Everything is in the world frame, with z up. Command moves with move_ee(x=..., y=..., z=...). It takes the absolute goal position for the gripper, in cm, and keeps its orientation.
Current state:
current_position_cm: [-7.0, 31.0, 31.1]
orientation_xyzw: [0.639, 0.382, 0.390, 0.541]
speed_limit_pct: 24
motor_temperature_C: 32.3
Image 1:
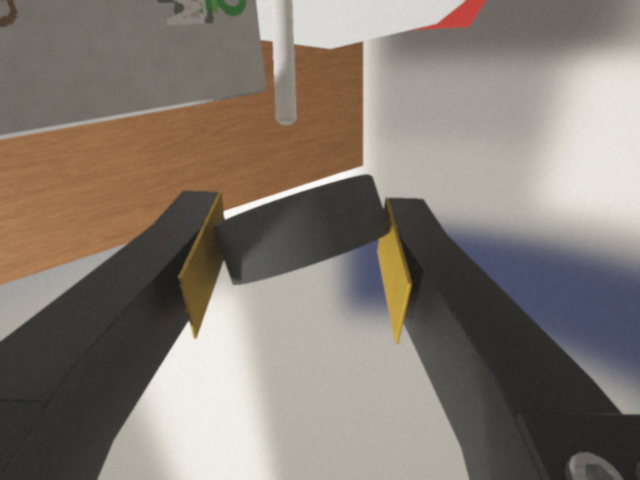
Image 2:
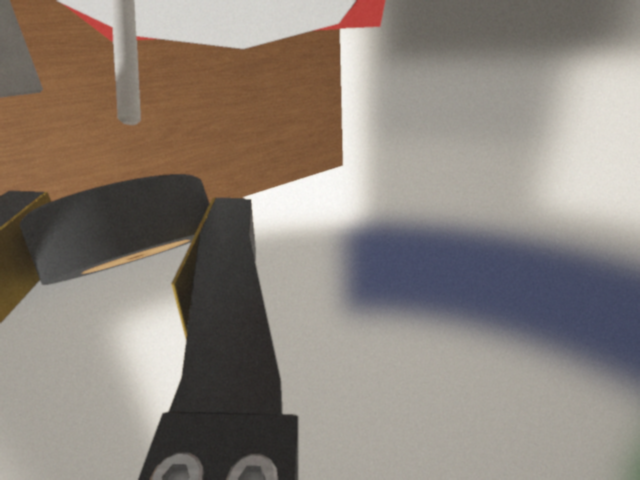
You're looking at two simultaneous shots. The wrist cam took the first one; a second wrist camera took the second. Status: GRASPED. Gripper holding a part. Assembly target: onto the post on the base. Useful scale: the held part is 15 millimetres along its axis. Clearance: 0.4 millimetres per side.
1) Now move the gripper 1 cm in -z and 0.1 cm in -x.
move_ee(x=-7.1, y=31.0, z=30.1)
